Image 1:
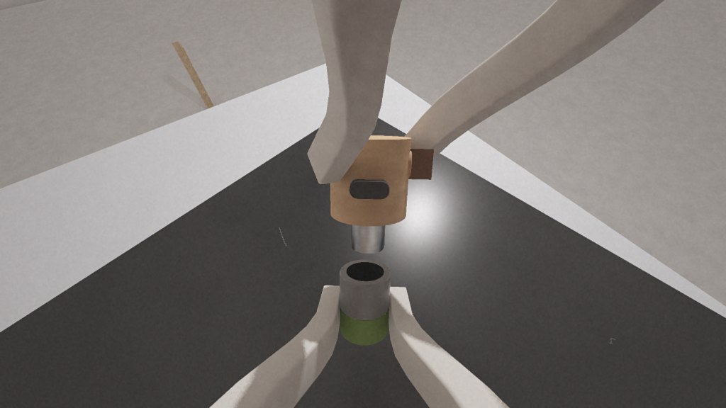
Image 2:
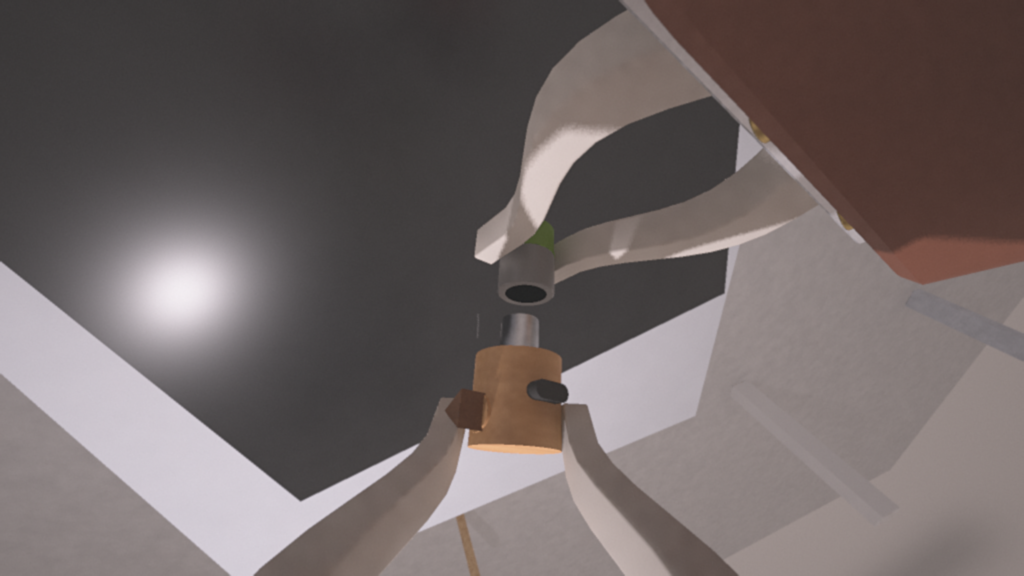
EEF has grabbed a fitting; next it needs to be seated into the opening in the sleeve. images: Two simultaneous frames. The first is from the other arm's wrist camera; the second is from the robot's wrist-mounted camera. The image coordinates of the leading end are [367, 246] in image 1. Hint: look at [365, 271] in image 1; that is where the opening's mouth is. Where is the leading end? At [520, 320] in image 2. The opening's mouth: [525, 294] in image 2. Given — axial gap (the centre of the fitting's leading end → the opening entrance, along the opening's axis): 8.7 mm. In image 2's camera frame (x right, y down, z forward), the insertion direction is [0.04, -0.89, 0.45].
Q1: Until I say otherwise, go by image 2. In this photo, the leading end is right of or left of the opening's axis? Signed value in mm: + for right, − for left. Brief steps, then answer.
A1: Leading end at [520, 320], opening at [525, 294]
Gap along the axis ≈ 8.7 mm
Pushed straight in, it lands at [521, 295]
Its miss has a component of 4.5 px left
Scale that way ≈ 3.13 px/mm
Offset = 4.5 / 3.13 = 1.4 mm
So: -1.4

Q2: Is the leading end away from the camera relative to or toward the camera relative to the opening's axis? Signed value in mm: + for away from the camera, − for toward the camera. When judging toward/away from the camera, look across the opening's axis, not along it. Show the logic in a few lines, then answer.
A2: Image 2: leading end at [520, 320], opening at [525, 294]
Image 1: leading end at [367, 246], opening at [365, 271]
Let g be the gap along the axis, d the offset away from image 2's camera, and s the offset to the right in image 2
s ≈ -1.4 mm
In image 2 it looks 8.1 mm out along the axis: 0.9 g + 0.44 d = 8.1
In image 1 it looks 0.7 mm across the axis (right is positive): -0.61 d - 0.8 s = 0.7
Solving: g = 8.7 mm, d = 0.7 mm
So: 0.7

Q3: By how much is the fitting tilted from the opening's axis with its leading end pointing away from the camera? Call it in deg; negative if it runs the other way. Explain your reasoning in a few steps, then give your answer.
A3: If it were straight, the fitting would be seen about 68° from end-on
It's seen about 68° from end-on
Its rear end leans 68 - 68 = 0°
So: 0
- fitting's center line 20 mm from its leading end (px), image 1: [368, 191]
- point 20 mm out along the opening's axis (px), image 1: [366, 217]
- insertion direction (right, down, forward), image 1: [-0.01, 0.96, 0.28]
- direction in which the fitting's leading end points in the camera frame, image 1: [-0.02, 0.96, 0.28]
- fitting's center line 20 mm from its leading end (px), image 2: [517, 384]
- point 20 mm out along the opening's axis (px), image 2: [523, 355]
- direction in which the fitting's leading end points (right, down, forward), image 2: [0.05, -0.89, 0.45]
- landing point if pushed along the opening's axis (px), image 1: [367, 269]
